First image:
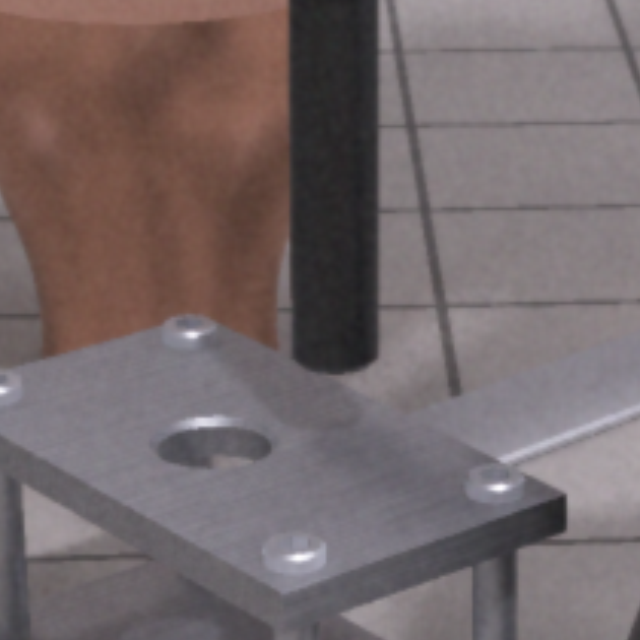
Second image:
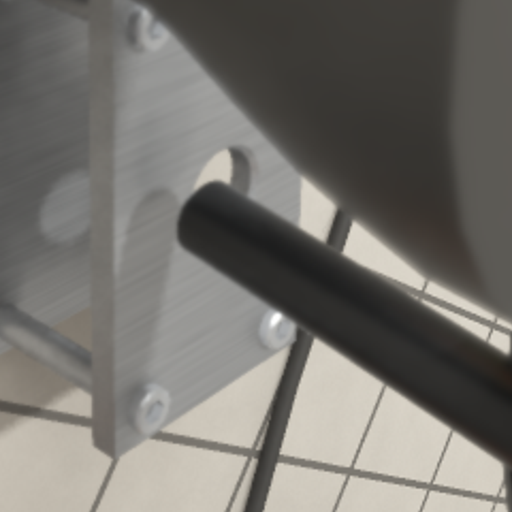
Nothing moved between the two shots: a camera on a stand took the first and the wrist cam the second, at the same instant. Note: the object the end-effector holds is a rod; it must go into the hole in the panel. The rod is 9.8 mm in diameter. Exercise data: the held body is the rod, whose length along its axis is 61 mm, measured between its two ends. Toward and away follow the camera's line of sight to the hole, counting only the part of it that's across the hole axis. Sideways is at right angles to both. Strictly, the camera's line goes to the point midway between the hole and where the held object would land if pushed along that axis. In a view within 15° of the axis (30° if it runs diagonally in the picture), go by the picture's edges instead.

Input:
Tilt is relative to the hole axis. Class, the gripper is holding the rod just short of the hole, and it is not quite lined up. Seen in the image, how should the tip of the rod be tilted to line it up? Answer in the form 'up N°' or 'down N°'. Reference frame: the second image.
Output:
down 6°
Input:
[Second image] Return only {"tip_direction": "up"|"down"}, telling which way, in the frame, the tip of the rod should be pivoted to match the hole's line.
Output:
{"tip_direction": "down"}
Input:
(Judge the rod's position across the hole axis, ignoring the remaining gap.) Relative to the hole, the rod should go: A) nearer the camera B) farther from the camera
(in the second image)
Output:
B
